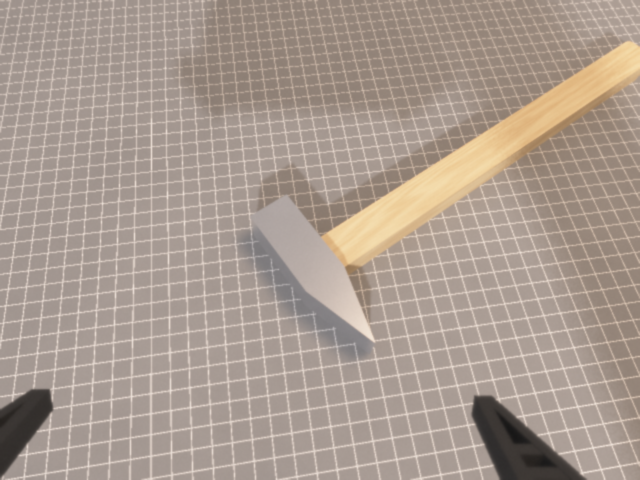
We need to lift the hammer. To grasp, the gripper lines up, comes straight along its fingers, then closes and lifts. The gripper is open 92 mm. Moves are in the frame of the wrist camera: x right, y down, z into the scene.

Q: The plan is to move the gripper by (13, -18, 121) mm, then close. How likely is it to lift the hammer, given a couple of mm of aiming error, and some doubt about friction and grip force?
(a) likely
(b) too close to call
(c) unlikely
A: a
